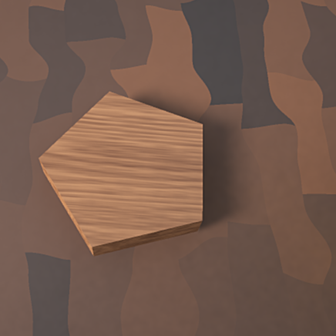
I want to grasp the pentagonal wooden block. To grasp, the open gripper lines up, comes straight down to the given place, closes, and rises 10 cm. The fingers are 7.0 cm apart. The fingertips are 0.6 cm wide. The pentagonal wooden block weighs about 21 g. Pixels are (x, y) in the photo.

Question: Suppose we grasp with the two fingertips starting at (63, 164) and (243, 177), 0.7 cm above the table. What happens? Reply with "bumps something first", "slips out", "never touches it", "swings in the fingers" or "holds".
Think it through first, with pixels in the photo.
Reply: Way in: a finger hits the pentagonal wooden block at (59, 165).
Answer: bumps something first
